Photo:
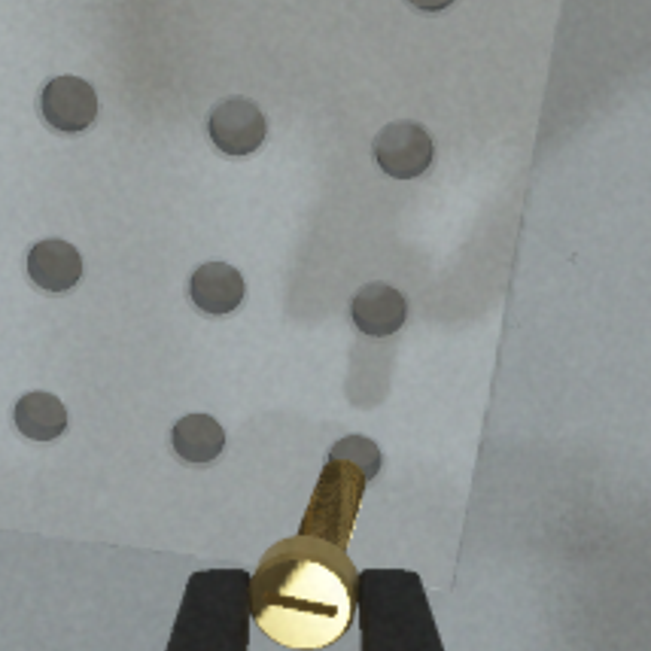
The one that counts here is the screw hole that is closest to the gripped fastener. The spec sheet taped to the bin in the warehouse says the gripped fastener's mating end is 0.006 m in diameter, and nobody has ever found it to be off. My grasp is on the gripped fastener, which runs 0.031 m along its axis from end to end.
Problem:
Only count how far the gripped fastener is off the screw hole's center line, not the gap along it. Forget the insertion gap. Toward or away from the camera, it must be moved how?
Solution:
Away from the camera
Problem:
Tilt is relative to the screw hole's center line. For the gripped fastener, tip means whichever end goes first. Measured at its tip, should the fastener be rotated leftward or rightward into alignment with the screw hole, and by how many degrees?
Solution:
Leftward, 7.8°
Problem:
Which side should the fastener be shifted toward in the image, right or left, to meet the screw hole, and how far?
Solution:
Right, 1.5 mm
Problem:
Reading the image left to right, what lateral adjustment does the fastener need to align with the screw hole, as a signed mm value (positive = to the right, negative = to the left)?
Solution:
+1.5 mm
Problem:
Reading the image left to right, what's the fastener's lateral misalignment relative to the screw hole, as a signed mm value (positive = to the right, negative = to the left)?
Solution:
-1.5 mm
